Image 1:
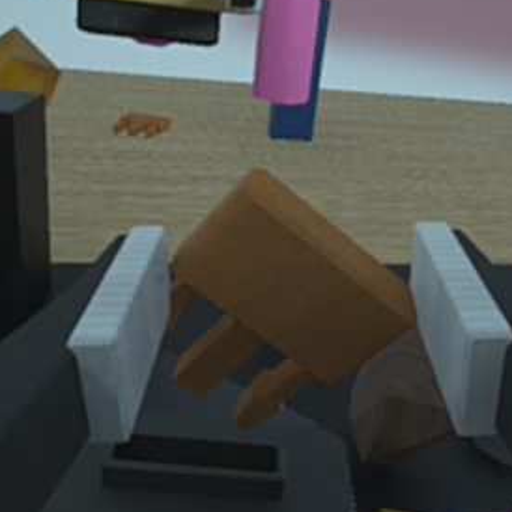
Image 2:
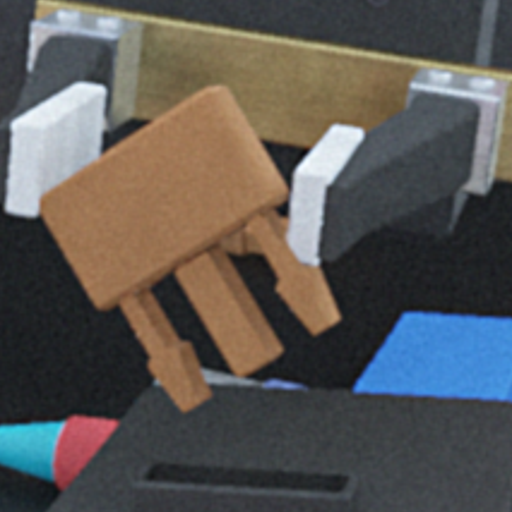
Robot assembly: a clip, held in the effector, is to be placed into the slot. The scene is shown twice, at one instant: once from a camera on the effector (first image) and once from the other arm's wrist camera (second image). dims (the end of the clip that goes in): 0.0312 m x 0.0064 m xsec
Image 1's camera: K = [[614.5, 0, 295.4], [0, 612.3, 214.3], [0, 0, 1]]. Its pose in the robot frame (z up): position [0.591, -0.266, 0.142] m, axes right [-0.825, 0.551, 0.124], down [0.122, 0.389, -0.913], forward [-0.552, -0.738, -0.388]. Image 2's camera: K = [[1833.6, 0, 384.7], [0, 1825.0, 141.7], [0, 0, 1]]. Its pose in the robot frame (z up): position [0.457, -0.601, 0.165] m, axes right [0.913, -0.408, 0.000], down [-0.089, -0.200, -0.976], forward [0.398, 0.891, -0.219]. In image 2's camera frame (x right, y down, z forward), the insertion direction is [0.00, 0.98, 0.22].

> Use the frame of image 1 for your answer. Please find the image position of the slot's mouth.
[197, 452]
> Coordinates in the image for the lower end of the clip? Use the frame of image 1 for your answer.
[188, 378]
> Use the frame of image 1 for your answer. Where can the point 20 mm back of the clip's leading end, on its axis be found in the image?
[256, 317]
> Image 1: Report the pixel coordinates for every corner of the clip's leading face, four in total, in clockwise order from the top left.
[131, 323], [251, 405], [245, 431], [118, 347]
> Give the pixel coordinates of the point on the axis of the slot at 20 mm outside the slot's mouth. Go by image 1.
[204, 369]
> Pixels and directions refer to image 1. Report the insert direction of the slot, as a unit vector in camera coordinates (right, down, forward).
[-0.12, 0.91, 0.39]
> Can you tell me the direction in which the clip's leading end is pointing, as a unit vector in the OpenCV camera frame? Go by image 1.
[-0.65, 0.63, 0.43]
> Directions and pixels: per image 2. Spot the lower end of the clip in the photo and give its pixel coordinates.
[261, 365]
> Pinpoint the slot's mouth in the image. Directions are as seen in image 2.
[246, 477]
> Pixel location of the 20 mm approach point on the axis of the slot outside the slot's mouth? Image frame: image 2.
[244, 356]
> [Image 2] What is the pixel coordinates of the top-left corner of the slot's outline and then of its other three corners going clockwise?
[153, 462], [350, 474], [342, 493], [140, 480]
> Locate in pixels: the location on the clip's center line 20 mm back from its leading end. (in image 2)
[195, 255]
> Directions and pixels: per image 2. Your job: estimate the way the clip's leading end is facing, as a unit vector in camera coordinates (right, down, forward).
[0.52, 0.85, -0.06]
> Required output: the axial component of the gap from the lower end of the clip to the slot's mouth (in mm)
18.4
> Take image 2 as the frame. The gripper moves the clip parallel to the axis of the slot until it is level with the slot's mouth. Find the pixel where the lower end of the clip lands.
[263, 476]
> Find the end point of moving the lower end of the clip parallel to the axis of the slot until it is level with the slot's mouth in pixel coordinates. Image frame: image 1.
[183, 454]
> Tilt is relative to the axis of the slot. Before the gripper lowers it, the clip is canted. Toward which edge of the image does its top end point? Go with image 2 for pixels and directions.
Left
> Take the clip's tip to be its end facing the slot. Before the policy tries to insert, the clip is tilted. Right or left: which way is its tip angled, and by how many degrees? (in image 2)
Right, 30 degrees
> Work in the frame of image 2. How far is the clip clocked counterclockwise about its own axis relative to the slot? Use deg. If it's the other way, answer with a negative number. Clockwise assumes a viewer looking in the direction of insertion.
-4
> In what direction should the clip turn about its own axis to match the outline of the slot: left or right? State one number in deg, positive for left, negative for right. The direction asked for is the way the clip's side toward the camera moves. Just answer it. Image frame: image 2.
-4
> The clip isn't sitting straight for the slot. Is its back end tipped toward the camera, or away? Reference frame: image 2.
Away
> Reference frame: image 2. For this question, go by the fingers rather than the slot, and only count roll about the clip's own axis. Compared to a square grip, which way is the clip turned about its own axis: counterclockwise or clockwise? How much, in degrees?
9 degrees clockwise
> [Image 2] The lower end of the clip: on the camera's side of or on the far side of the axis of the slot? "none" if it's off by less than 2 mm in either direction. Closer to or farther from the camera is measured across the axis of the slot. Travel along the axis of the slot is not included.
none
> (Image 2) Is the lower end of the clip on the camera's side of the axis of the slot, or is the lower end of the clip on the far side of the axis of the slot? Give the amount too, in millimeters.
0.2 mm to the far side
